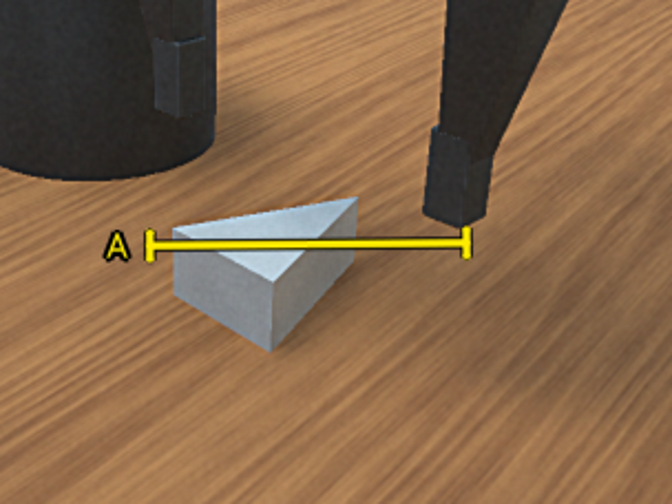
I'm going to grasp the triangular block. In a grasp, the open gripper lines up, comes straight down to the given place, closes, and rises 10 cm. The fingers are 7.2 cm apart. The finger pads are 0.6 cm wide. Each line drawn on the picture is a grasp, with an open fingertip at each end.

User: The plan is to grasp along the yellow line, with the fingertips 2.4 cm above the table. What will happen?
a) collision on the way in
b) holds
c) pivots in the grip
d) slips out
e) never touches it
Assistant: e
